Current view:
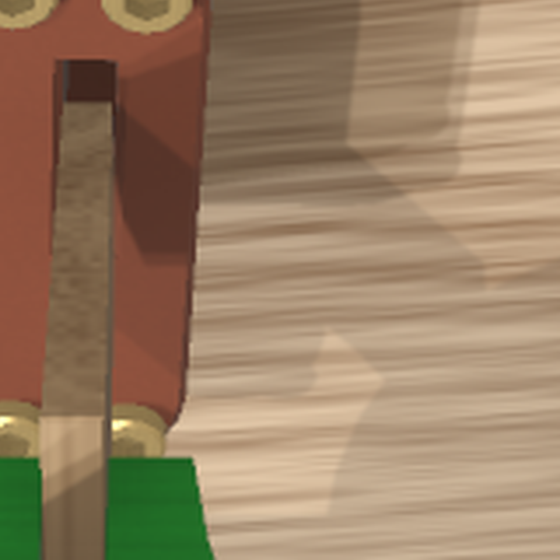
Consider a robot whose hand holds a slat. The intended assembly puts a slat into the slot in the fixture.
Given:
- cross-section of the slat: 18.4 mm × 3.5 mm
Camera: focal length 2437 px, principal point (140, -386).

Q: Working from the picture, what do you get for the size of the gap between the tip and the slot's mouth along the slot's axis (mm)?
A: 3.3
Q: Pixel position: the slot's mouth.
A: (88, 162)
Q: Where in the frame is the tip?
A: (88, 221)
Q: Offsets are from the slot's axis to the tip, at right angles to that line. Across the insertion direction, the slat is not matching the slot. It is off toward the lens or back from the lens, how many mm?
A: Back from the lens, 2.5 mm.
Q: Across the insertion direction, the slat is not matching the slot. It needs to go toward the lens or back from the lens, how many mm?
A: Toward the lens, 2.5 mm.
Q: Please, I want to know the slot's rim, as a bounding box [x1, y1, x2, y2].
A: [59, 66, 118, 252]
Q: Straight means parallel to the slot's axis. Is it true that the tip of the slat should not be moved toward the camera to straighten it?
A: No
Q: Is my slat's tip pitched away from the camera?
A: Yes.
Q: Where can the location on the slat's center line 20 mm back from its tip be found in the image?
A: (82, 371)
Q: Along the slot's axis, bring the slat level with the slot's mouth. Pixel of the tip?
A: (89, 186)
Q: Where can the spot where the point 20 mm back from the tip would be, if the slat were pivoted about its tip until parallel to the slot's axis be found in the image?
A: (79, 458)
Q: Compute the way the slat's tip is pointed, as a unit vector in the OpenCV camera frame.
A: [0.00, -0.23, 0.97]
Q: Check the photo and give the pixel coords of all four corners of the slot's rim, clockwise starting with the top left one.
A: (63, 66), (118, 67), (111, 252), (59, 250)
